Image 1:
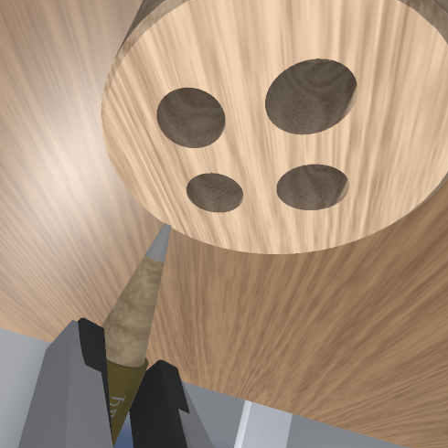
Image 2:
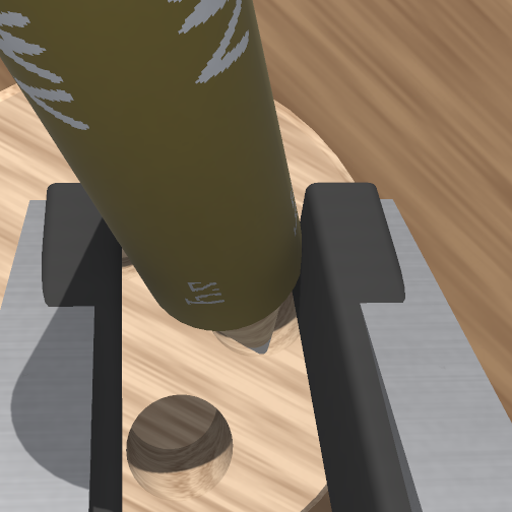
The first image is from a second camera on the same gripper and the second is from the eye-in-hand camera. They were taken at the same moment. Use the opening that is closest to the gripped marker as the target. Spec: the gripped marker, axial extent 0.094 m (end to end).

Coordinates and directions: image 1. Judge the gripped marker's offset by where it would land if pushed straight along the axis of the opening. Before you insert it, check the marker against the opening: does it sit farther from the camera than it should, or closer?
Farther

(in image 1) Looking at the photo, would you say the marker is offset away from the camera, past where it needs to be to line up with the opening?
Yes

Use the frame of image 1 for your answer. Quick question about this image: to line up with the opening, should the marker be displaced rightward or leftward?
It should be displaced leftward.

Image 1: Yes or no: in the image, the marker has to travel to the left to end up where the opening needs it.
Yes

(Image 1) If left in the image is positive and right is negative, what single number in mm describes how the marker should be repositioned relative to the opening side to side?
+3.2 mm

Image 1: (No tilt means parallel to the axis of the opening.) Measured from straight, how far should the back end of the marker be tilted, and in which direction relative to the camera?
34°, toward the camera

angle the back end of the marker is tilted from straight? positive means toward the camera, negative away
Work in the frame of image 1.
-34°

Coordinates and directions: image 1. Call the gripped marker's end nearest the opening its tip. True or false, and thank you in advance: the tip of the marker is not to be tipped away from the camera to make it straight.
False
